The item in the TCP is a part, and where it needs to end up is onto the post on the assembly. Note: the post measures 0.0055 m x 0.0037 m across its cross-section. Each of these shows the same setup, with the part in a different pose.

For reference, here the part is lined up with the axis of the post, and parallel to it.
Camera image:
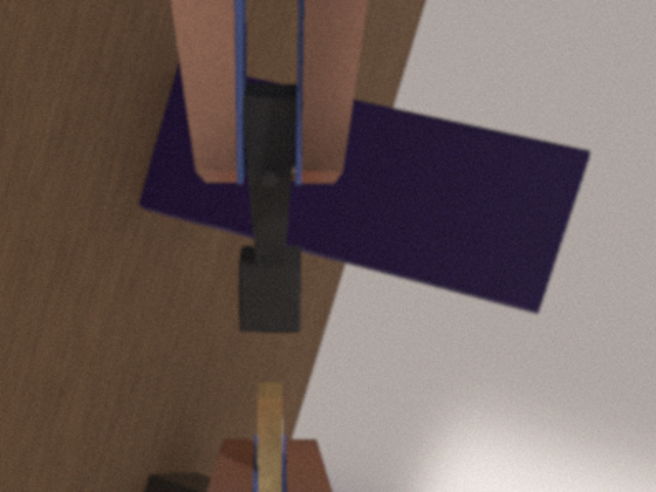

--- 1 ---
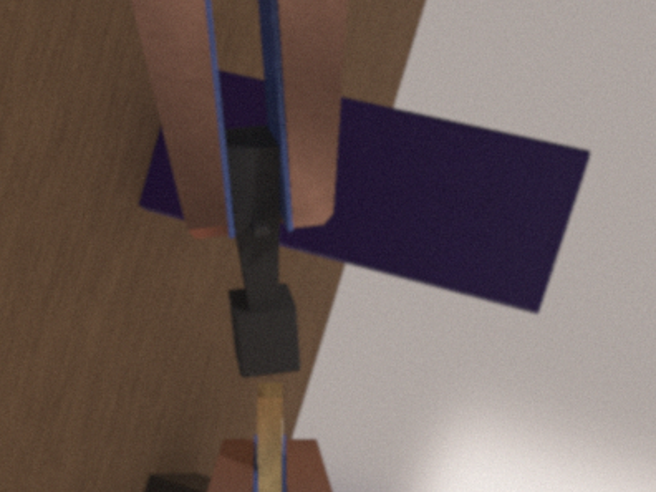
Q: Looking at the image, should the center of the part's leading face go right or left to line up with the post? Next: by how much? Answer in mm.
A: right, 0.5 mm
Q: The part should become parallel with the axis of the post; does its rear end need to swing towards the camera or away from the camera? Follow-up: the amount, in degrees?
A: away, 2 degrees
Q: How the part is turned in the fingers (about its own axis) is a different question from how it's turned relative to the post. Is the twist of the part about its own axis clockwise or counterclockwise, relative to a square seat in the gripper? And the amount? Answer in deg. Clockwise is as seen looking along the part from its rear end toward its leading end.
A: 0 degrees
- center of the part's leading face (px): (266, 360)
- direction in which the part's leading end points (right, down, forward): [0.08, 0.85, 0.52]
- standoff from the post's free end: 6.2 mm
